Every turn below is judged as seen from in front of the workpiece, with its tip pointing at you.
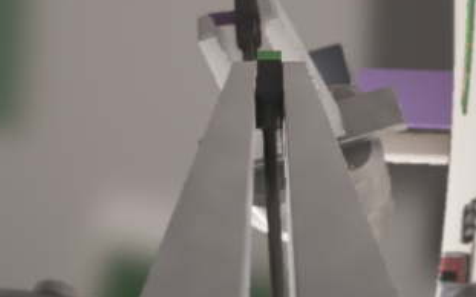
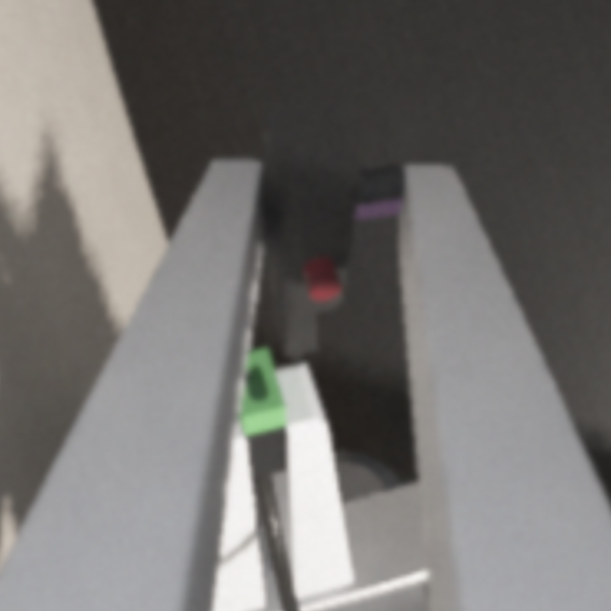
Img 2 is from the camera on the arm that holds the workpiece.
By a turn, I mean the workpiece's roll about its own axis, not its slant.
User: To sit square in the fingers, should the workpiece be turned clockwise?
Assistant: No
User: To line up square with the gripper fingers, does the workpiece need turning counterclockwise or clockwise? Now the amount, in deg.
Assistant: 15.2° counterclockwise
